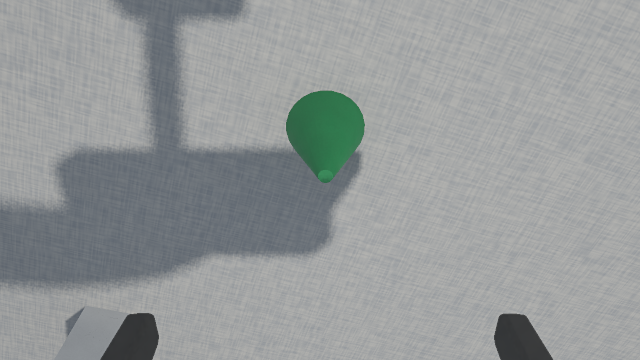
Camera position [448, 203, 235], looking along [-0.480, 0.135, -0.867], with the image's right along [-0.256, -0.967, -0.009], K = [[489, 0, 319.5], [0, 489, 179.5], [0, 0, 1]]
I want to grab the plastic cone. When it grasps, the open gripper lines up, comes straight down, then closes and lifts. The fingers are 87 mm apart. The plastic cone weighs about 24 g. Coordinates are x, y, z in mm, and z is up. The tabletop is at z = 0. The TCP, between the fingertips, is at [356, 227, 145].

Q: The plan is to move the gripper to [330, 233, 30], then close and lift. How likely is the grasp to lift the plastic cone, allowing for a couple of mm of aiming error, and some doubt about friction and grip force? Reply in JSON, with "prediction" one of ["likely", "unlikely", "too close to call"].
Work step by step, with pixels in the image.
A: Open fingertips: [237, 186] and [416, 185]
Their height above the table: 30 mm
Way in: clear.
Between the pads: nothing. They close 1 mm to the side of it.
Answer: {"prediction": "unlikely"}

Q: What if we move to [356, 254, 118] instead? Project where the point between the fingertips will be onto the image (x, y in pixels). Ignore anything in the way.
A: [242, 275]

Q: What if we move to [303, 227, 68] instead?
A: [355, 277]

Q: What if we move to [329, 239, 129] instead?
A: [310, 352]

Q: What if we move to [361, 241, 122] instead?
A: [273, 264]

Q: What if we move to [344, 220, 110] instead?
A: [355, 266]

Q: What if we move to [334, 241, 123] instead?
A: [301, 330]
